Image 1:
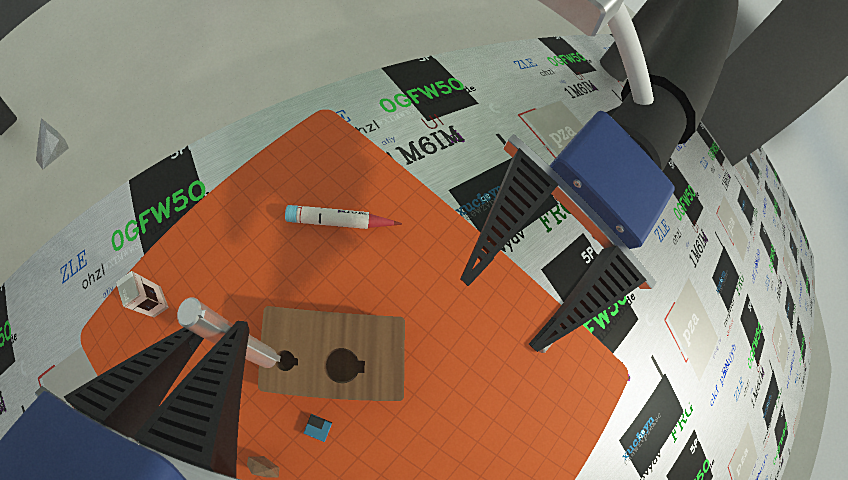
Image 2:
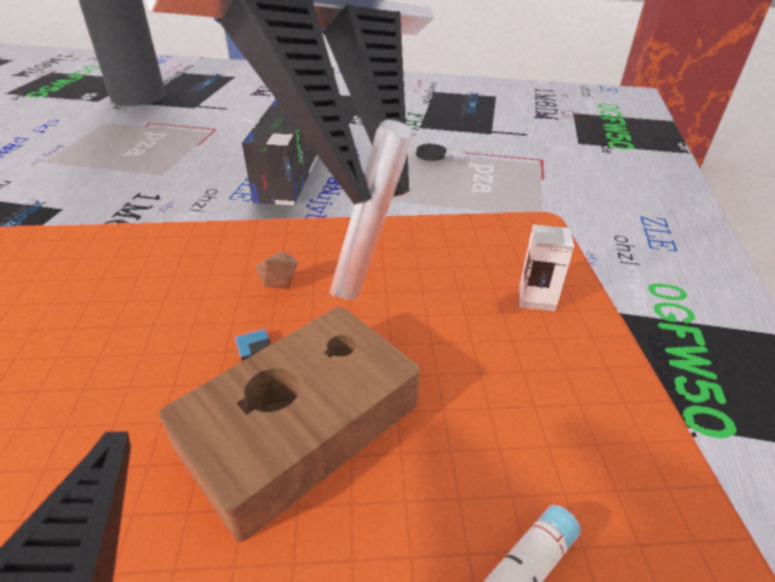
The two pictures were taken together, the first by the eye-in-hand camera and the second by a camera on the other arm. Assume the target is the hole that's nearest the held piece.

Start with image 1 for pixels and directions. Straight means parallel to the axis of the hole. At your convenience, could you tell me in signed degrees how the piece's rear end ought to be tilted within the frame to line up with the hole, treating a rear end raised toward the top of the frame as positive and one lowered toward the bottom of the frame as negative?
-9.8°
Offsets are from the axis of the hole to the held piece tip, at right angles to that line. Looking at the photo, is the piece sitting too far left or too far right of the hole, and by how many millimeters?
Too far left, 3.9 mm
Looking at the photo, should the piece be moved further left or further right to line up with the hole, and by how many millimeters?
Further right, 3.9 mm
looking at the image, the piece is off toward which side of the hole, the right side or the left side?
the left side
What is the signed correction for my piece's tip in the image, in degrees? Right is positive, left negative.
-12.7°
